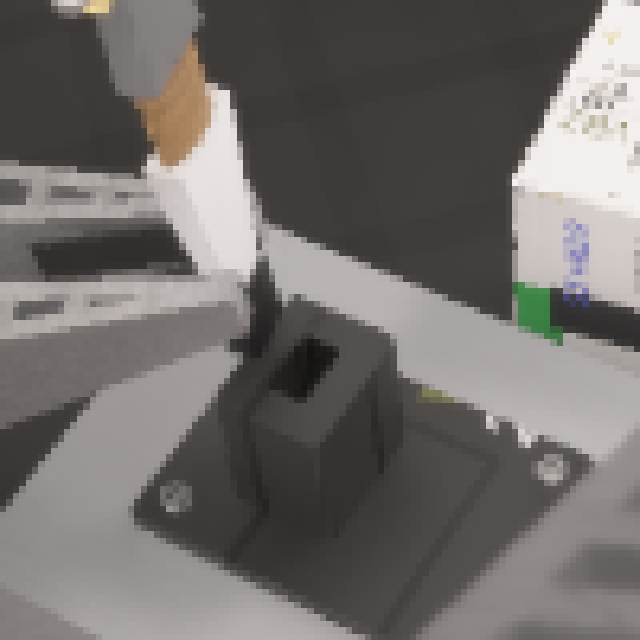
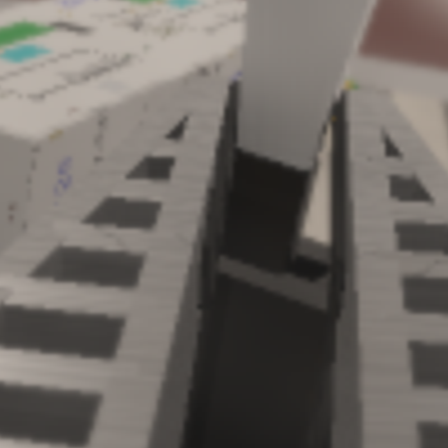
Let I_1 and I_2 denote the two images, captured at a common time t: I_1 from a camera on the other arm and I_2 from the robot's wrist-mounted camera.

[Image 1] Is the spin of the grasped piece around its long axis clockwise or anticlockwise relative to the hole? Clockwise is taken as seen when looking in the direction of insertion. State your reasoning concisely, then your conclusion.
Across its bottom, its midline runs from (241, 328) to (272, 334)
Matched to the hole, that would run from (242, 325) to (270, 336)
So it's rolled about 11° anticlockwise
So: anticlockwise
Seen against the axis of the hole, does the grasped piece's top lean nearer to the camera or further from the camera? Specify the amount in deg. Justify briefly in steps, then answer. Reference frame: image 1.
If it were straight, the grasped piece would be seen about 40° from end-on
It's seen about 38° from end-on
Its top leans 40 - 38 = 2° nearer to the camera, so its bottom points further from the camera
So: nearer, 2°
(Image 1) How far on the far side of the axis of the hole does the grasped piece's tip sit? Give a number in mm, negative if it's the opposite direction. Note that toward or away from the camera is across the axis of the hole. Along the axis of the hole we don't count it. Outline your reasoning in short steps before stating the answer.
Image 1: bottom at (256, 331), hole at (304, 368)
Image 2: bottom at (250, 255), hole at (285, 260)
Let g be the gap along the axis, d the offset away from image 1's camera, and s the offset to the right in image 1
s ≈ -5.4 mm
In image 1 it looks 6.0 mm out along the axis: 0.62 g + 0.78 d + 0.01 s = 6.0
In image 2 it looks -0.1 mm out along the axis: 0.92 g - 0.11 d + 0.37 s = -0.1
Solving: g = 2.7 mm, d = 5.6 mm
So: +5.6
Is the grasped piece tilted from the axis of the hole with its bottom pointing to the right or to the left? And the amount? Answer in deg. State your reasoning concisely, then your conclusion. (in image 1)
Bottom at (256, 331)
50 mm back along its center line: (167, 77)
If it were straight, that would be at (207, 58)
The difference has a component of 42.1 px to the left
At about 8.66 px/mm, that's 42.1 / 8.66 = 4.9 mm
Its top leans asin(4.9 / 50) = 6° that way, so its bottom points to the right
So: right, 6°
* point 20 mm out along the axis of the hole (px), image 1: (288, 270)
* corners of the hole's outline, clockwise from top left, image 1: (305, 334), (343, 350), (303, 404), (265, 386)
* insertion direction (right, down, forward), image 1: [-0.03, 0.63, 0.78]
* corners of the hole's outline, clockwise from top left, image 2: (233, 253), (259, 239), (337, 267), (314, 283)
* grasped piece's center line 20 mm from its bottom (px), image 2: (292, 79)
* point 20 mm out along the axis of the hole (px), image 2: (316, 88)
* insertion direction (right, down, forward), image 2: [-0.13, 0.96, 0.25]
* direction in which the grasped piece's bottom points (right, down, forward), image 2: [-0.18, 0.93, 0.33]
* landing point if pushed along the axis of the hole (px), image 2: (246, 278)
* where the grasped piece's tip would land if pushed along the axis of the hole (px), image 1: (259, 343)
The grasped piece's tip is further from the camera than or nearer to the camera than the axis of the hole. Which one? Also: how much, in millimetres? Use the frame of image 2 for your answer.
nearer, 6.8 mm
